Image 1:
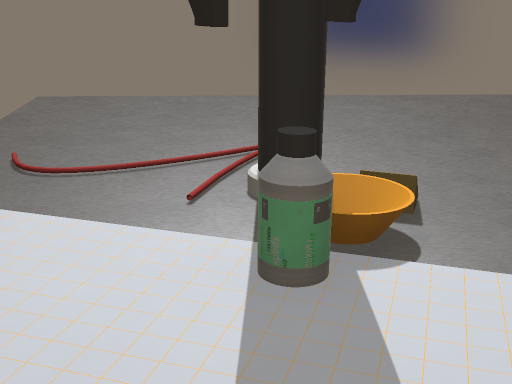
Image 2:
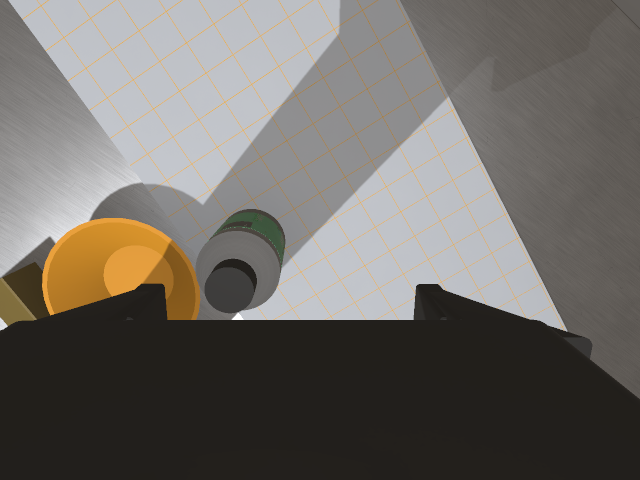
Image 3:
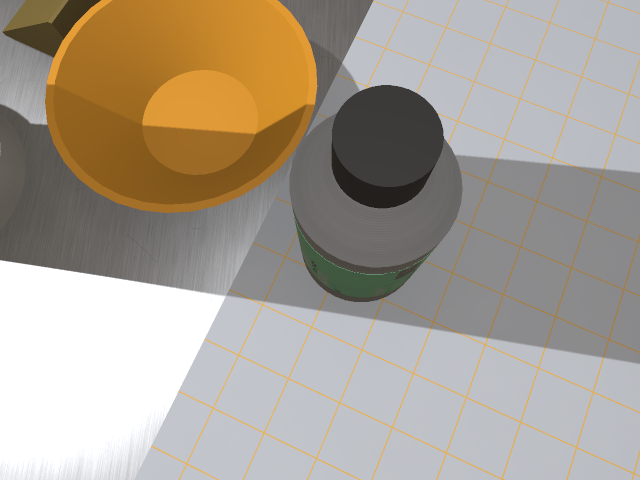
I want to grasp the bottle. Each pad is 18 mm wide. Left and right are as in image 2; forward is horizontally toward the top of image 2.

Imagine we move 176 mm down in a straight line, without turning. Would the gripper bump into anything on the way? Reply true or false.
true
